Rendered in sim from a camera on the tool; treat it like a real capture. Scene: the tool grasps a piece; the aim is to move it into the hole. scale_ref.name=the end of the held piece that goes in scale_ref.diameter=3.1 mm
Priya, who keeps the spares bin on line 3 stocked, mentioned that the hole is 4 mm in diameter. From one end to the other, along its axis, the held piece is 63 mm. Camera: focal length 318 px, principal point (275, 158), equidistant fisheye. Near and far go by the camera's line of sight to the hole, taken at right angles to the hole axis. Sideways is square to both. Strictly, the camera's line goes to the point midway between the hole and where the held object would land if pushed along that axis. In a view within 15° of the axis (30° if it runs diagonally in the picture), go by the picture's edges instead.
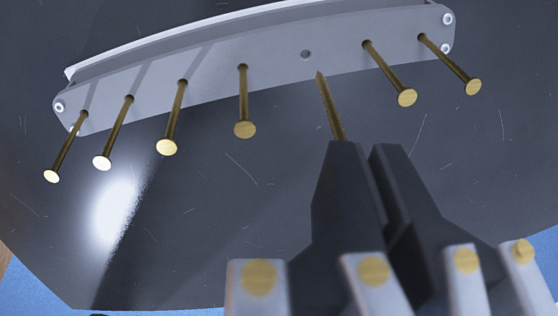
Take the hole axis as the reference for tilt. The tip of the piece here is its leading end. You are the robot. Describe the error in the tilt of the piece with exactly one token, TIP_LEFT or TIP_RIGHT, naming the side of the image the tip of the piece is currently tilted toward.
TIP_RIGHT
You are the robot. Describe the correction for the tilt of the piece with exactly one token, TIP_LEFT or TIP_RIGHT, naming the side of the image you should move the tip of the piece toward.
TIP_LEFT
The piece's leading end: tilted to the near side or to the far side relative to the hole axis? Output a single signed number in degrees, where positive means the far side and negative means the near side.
1
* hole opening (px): (305, 55)
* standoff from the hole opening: 20.7 mm
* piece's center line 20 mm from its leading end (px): (328, 101)
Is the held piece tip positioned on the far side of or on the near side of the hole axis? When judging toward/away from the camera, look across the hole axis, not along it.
near side
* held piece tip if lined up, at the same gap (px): (315, 79)
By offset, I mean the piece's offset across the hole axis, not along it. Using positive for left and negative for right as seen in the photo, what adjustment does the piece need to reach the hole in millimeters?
+1.8 mm
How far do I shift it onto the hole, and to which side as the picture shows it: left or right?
1.8 mm to the left
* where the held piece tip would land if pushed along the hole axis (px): (307, 47)
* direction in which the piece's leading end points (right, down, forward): [-0.06, -0.69, 0.72]
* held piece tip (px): (317, 70)
